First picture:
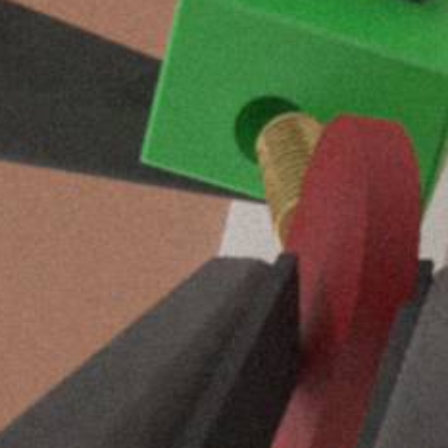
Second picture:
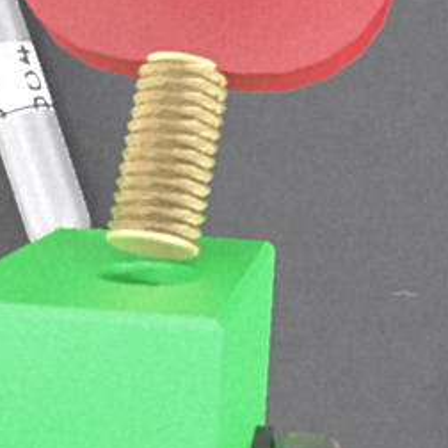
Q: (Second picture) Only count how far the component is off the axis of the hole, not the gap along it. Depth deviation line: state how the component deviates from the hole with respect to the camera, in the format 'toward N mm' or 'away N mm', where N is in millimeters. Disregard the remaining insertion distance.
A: away 2.7 mm
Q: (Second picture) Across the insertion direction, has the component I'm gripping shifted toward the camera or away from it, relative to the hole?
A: It has shifted away from the camera.
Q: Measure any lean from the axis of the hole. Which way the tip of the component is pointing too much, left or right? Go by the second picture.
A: It points too much to the left.
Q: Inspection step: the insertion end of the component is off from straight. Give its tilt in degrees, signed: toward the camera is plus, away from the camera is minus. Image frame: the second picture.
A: 23°
